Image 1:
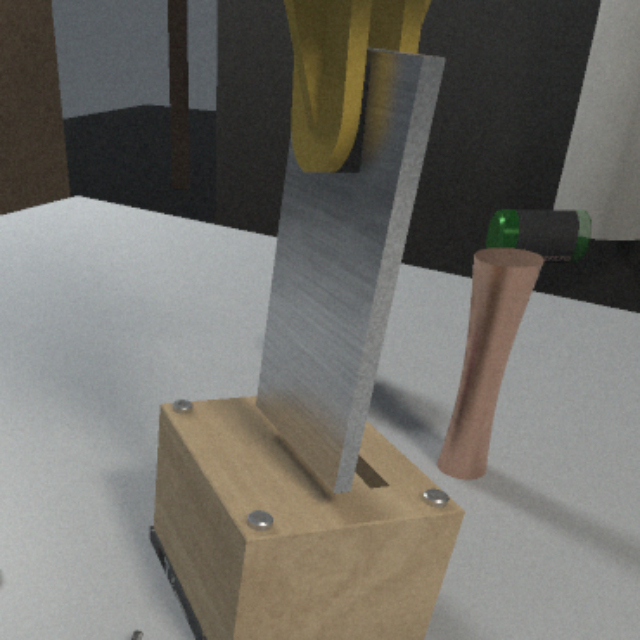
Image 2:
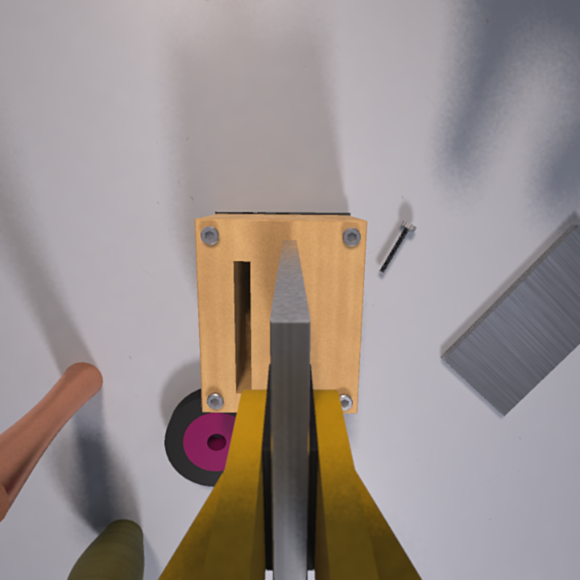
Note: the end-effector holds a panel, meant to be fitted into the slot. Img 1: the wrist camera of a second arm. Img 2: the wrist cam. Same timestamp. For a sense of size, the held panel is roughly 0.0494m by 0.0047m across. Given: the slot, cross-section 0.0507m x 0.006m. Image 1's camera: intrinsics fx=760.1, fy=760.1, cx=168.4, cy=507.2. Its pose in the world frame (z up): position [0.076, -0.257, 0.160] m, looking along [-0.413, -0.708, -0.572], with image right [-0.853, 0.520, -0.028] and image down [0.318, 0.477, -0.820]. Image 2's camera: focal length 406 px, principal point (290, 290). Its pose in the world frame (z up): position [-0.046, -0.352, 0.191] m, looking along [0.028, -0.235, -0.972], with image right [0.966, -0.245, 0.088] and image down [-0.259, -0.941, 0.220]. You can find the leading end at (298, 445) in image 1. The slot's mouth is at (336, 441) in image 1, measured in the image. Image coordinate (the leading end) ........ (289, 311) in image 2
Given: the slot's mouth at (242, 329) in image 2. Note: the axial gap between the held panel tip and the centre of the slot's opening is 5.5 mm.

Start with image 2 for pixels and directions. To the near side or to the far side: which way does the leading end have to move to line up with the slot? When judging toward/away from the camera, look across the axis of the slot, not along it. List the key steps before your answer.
Image 2: leading end at (289, 311), slot at (242, 329)
Image 1: leading end at (298, 445), slot at (336, 441)
Let g be the gap along the axis, d the offset away from image 2's camera, and s the offset to the right in image 2
s ≈ 15.1 mm
In image 2 it looks -11.4 mm out along the axis: 0.33 g + 0.93 d - 0.14 s = -11.4
In image 1 it looks -2.6 mm out along the axis: 0.89 g + 0.42 d - 0.17 s = -2.6
Solving: g = 5.6 mm, d = -12.0 mm
Answer: Far side
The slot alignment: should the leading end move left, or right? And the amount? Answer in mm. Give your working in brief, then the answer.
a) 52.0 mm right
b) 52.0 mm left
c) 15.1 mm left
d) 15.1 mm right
Leading end at (289, 311), slot at (242, 329)
Gap along the axis ≈ 5.5 mm
Pushed straight in, it lands at (289, 306)
Its miss has a component of 41.4 px right
Scale that way ≈ 2.75 px/mm
Offset = 41.4 / 2.75 = 15.1 mm
Answer: c
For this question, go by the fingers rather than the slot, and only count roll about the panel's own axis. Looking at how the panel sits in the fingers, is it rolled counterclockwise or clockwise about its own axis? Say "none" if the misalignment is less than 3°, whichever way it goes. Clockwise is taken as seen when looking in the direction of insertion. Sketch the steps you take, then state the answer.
Across its leading end, its midline runs from (282, 311) to (296, 311)
Square in the fingers, that would run from (282, 311) to (296, 311)
So it's rolled about 0°
Answer: none
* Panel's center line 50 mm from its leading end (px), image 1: (330, 257)
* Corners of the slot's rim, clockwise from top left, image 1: (291, 404), (308, 402), (390, 486), (370, 488)
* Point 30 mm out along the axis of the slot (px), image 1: (356, 343)
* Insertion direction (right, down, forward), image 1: [-0.05, 0.83, 0.55]
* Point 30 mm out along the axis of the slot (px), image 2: (231, 362)
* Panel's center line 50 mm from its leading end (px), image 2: (289, 370)
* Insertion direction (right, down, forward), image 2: [0.00, -0.22, 0.98]
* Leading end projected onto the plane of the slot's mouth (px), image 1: (295, 462)
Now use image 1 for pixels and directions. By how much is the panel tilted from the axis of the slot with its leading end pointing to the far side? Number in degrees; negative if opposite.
0
